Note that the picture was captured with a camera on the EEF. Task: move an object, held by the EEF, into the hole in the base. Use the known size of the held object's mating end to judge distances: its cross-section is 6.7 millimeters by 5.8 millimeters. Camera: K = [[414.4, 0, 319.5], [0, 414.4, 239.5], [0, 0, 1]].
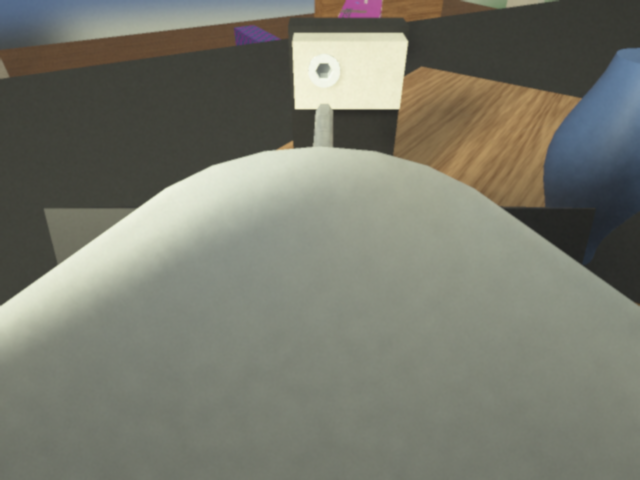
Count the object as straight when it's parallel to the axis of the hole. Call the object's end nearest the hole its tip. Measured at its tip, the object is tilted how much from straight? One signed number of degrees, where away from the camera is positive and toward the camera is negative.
-2°

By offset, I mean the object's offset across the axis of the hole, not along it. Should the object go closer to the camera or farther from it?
Closer

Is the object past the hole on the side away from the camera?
Yes
